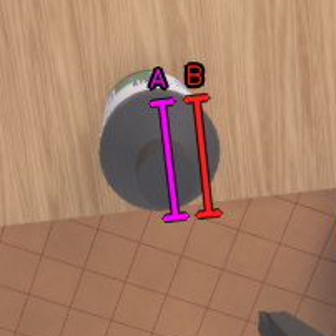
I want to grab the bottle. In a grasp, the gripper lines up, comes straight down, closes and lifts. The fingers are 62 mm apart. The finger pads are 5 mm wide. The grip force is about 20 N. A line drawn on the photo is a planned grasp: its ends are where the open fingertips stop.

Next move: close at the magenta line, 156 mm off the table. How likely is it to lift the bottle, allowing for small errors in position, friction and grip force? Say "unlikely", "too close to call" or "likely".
likely
